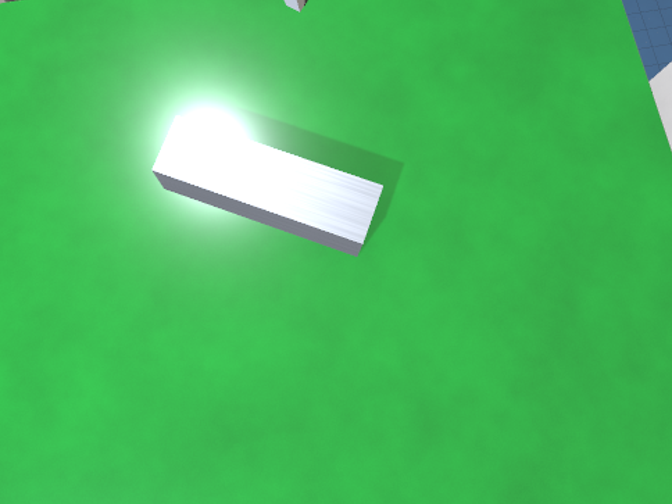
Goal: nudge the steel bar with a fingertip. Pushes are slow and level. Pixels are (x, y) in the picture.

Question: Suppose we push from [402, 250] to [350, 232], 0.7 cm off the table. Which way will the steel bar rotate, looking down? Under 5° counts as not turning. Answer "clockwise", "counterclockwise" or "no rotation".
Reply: no rotation
